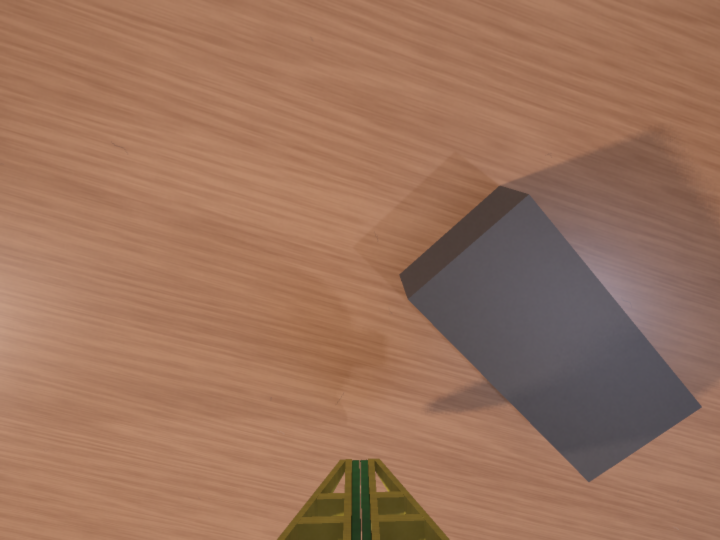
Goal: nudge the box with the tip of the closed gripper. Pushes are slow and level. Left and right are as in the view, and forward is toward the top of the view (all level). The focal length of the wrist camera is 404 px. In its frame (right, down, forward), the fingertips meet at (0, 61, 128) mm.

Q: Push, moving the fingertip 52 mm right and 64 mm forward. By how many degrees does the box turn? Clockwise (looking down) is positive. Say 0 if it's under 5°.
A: 44
